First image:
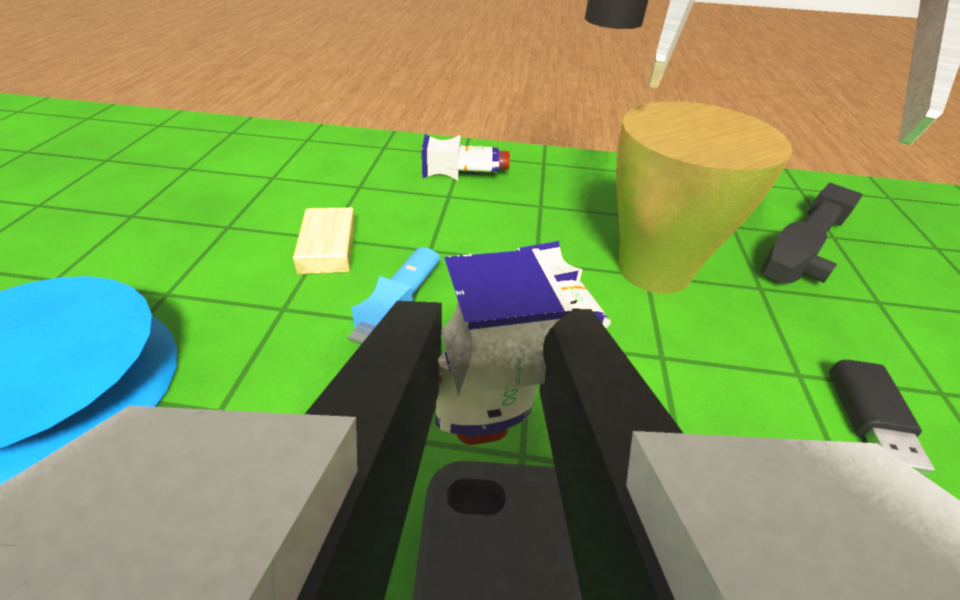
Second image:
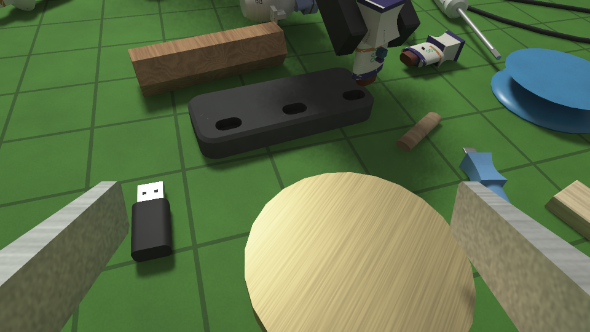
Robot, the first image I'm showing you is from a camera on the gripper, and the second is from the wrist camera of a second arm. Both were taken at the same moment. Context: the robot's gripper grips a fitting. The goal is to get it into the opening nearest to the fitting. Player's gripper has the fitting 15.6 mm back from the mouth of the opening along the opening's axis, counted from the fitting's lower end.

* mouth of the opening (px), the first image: [476, 496]
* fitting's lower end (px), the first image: [481, 430]
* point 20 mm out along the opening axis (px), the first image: [480, 452]
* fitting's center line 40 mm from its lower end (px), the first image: [501, 307]
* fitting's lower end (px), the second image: [365, 80]
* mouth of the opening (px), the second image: [353, 94]
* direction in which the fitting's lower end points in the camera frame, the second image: [0.00, 0.66, 0.75]
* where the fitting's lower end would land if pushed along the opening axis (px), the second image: [360, 103]
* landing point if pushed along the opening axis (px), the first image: [478, 464]
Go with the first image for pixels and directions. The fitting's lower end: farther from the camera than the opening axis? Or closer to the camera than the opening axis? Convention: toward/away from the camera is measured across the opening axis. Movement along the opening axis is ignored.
farther
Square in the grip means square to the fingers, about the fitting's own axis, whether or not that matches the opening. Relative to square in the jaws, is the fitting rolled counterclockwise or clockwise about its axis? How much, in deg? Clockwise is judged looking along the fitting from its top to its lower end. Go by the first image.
counterclockwise, 17°
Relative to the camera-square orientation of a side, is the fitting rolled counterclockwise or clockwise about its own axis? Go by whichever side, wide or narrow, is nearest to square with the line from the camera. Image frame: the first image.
counterclockwise
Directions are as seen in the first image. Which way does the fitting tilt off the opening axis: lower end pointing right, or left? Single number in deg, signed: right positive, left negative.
-2
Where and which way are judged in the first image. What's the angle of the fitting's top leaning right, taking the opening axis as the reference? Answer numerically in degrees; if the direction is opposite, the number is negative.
2
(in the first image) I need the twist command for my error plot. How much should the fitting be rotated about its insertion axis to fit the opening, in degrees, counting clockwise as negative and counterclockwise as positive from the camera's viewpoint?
-17°
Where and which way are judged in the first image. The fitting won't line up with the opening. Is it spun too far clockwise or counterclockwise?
It's spun 17° too far counterclockwise.
